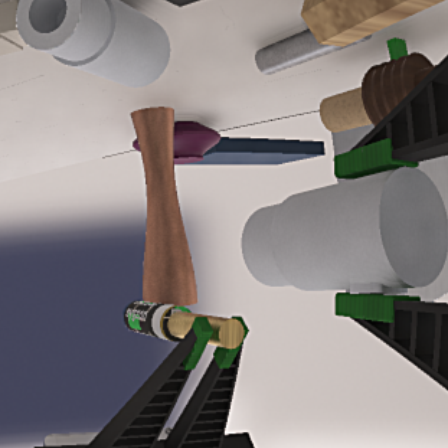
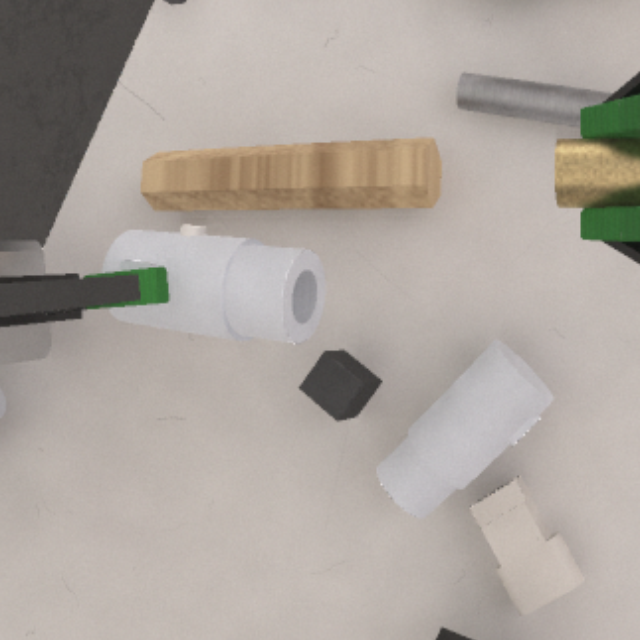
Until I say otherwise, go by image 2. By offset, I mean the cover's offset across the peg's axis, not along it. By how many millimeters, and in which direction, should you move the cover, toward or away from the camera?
34 mm toward the camera

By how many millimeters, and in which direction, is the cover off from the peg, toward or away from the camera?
34 mm away from the camera

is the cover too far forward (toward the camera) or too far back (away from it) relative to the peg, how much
too far back, 34 mm

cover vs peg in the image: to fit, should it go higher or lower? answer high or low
high

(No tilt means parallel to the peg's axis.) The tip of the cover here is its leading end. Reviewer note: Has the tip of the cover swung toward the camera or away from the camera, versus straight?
The tip has swung 2.8° toward the camera.

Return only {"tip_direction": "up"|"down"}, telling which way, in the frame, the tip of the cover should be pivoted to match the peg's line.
{"tip_direction": "up"}

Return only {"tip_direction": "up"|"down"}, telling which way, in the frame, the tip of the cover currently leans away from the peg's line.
{"tip_direction": "down"}
